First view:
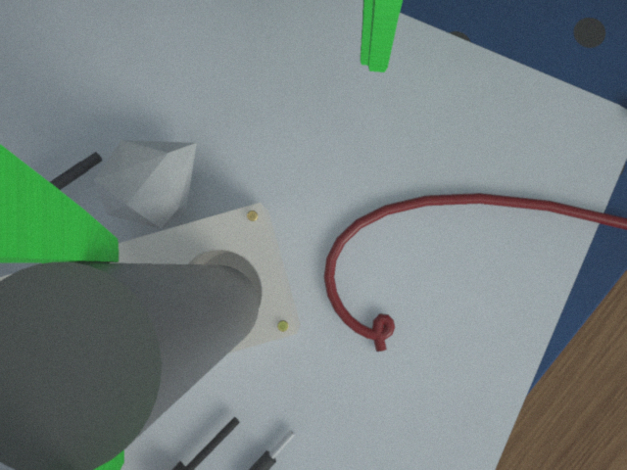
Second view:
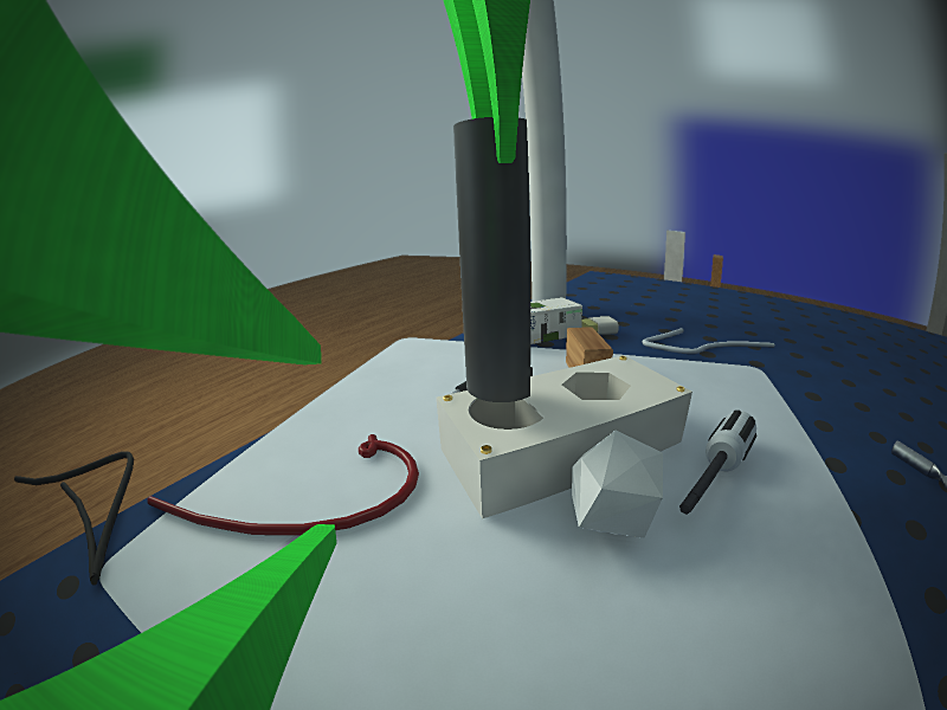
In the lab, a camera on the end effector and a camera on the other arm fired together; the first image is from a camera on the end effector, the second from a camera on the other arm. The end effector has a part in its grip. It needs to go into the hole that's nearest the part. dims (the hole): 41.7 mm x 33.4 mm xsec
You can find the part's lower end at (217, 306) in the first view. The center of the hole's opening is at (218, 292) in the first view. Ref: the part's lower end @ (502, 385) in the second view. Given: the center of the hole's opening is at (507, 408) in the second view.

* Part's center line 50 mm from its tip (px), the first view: (186, 318)
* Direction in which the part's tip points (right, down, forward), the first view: [0.03, 0.07, 1.00]
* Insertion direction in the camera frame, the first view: [0.03, 0.07, 1.00]
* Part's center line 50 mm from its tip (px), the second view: (500, 294)
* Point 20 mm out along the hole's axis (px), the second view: (507, 374)
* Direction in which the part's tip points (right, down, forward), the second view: [0.04, 0.93, 0.37]
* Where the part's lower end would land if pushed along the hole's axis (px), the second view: (502, 403)
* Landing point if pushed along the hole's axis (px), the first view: (222, 304)
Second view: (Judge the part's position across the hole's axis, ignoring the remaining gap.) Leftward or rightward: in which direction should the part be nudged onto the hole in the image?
Rightward
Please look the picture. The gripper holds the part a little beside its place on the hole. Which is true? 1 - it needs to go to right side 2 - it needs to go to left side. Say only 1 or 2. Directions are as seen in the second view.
1
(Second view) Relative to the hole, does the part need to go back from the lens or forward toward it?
Forward toward the lens, 6 mm.
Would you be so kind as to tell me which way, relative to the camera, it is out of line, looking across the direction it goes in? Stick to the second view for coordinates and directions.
Away from the camera
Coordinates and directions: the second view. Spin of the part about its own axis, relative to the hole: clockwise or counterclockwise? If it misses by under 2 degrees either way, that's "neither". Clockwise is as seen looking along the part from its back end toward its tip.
Clockwise
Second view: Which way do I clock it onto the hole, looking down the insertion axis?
Counterclockwise
